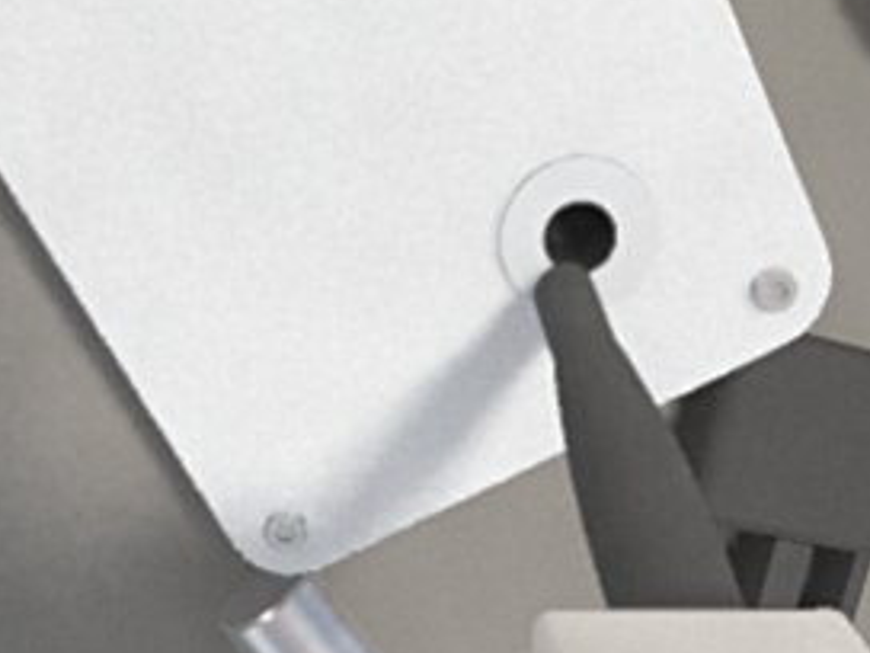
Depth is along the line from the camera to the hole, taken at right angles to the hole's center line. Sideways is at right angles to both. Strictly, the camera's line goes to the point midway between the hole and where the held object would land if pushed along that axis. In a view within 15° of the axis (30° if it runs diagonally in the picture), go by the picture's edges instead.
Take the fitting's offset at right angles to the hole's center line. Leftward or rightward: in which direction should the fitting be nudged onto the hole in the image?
Rightward

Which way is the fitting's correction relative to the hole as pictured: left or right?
Right

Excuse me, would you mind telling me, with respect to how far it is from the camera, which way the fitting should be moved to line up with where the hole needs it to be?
Nearer the camera

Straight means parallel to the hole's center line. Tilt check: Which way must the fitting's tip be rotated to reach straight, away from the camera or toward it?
The tip must be rotated 7° away from the camera.

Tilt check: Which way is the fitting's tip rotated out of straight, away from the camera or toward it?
The tip is rotated 7° toward the camera.
